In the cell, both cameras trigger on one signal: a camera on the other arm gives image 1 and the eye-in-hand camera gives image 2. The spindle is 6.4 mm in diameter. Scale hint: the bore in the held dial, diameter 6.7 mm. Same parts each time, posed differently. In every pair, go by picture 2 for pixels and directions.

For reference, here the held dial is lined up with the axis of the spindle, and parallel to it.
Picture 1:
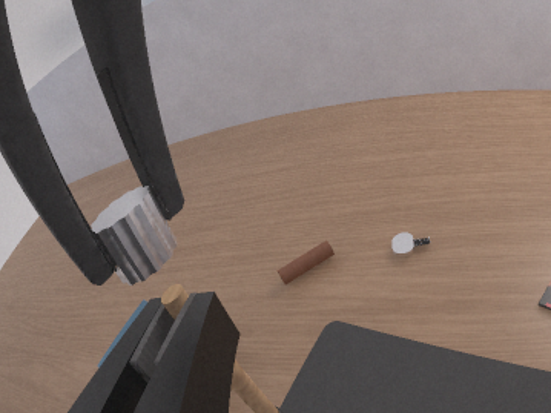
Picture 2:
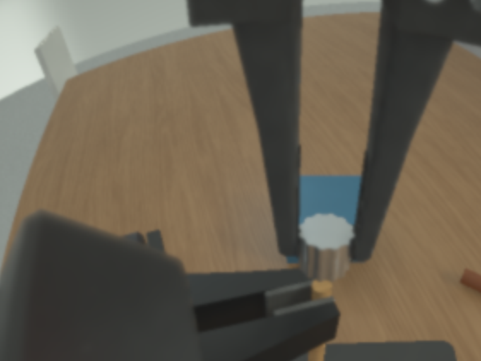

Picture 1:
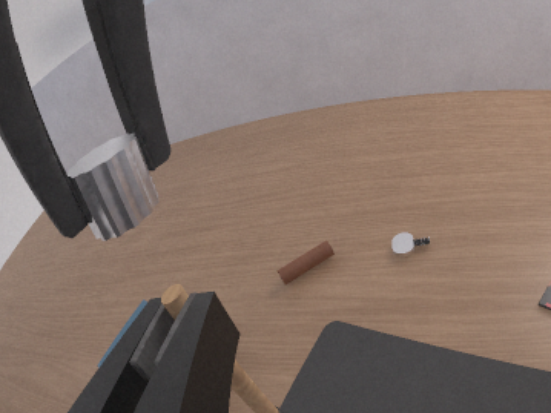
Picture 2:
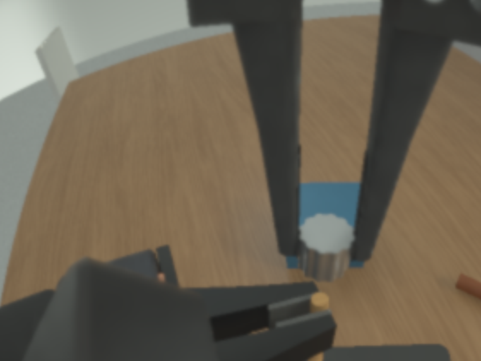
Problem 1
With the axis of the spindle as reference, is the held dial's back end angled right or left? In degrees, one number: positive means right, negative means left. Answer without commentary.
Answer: 2
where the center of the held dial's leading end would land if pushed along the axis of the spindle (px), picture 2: (319, 307)
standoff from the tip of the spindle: 23.1 mm

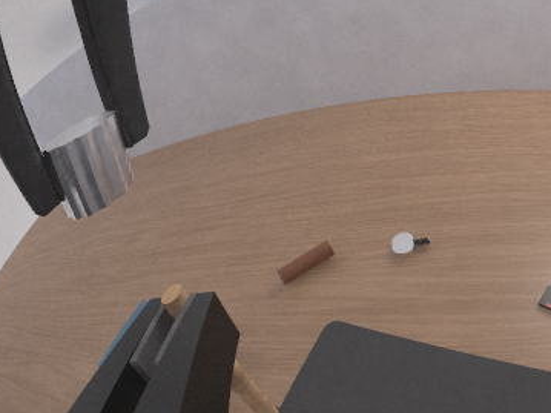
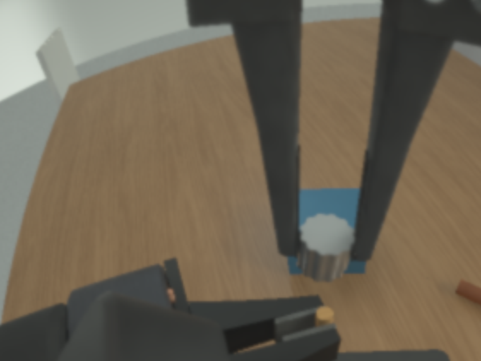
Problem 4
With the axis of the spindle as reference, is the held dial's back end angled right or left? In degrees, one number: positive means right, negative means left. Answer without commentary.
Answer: 5
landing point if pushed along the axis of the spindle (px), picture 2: (317, 317)
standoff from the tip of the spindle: 29.7 mm

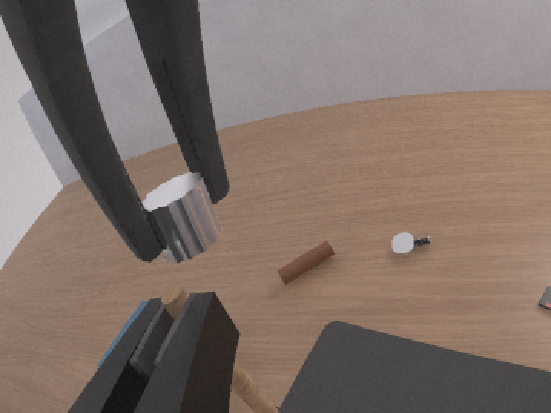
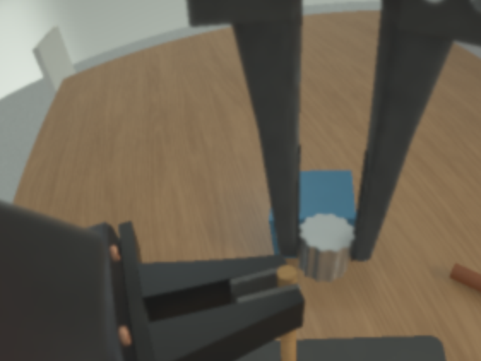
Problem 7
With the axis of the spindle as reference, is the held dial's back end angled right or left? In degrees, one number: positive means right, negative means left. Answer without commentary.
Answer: 3
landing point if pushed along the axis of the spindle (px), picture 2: (321, 276)
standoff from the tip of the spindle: 6.6 mm
